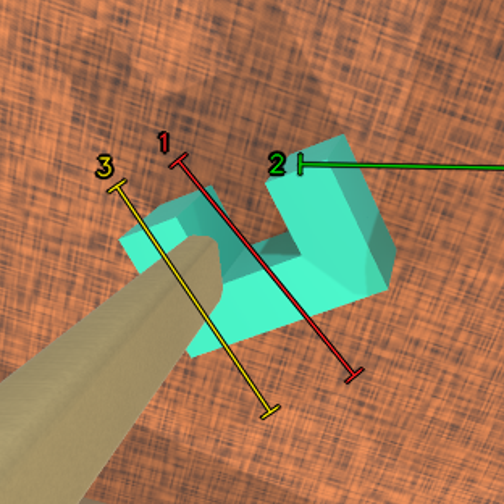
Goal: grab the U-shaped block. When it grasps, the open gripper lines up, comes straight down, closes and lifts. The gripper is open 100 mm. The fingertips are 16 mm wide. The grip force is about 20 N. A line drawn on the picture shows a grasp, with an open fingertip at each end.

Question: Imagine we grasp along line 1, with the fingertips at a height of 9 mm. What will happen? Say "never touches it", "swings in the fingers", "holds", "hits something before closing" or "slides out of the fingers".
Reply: holds
